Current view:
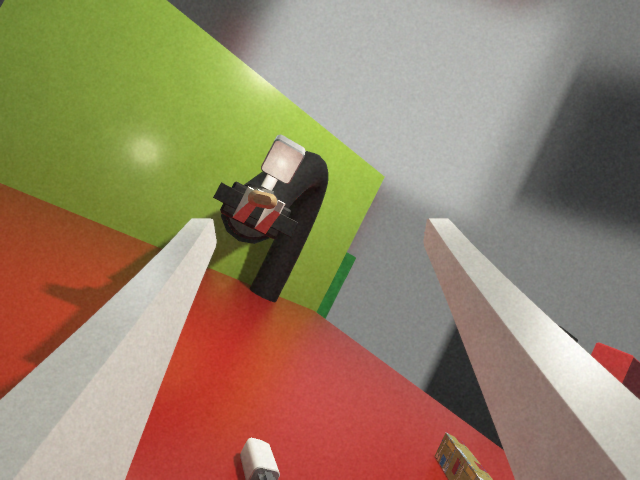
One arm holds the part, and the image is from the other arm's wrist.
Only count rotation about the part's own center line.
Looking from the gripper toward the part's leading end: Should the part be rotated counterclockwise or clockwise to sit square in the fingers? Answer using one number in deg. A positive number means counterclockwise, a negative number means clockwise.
16

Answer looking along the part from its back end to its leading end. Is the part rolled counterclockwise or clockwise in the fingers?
Clockwise

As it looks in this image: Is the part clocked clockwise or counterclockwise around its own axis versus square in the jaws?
Counterclockwise
